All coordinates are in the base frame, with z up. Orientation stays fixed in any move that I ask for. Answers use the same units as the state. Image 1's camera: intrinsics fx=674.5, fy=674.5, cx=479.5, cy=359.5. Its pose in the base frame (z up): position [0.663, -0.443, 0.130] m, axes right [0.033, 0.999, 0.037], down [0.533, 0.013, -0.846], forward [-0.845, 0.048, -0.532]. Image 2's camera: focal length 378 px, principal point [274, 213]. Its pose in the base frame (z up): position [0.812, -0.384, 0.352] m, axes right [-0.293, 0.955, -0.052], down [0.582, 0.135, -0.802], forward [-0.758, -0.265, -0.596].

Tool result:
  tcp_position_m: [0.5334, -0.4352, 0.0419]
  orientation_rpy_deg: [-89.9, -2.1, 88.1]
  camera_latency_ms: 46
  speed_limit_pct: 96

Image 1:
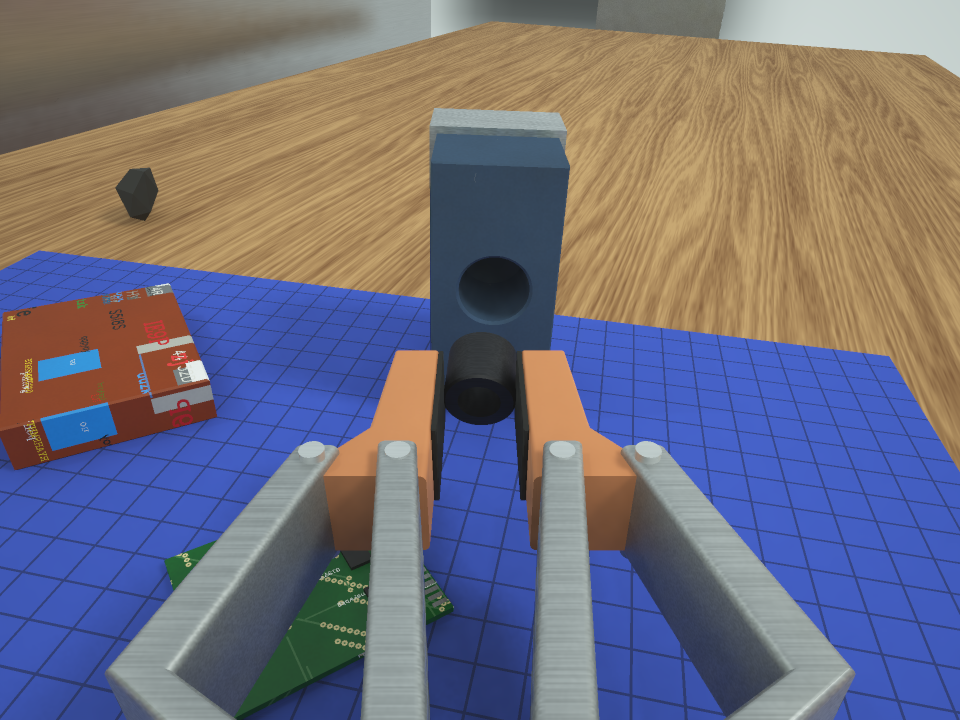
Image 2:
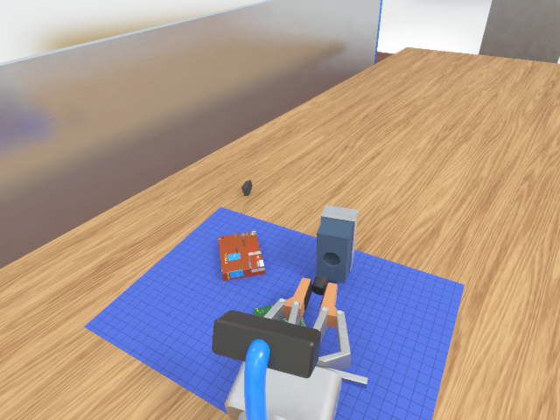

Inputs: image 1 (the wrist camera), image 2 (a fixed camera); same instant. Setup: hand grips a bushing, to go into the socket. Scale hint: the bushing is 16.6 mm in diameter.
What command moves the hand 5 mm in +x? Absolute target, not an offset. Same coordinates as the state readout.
[0.5384, -0.4352, 0.0419]
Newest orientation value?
[-89.9, -2.1, 88.1]
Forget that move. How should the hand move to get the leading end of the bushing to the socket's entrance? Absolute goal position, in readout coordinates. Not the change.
[0.5020, -0.4310, 0.0444]
